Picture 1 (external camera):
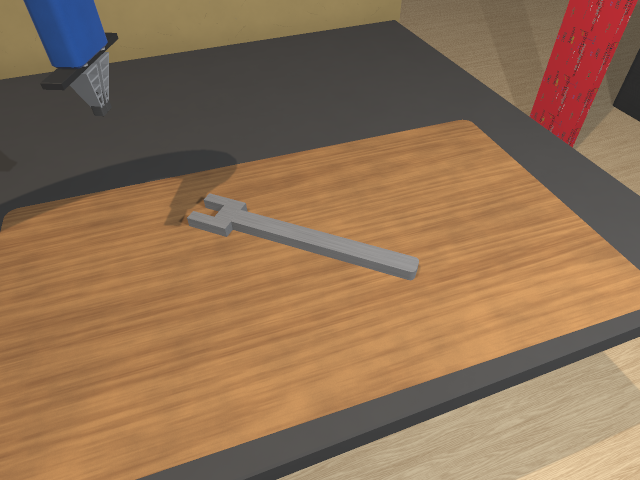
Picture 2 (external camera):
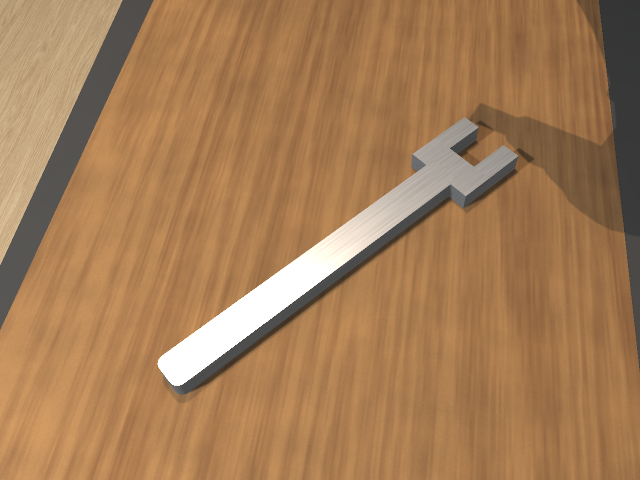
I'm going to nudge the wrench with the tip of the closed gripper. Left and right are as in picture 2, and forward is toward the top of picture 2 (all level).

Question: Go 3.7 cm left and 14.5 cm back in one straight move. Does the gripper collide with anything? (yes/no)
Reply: no
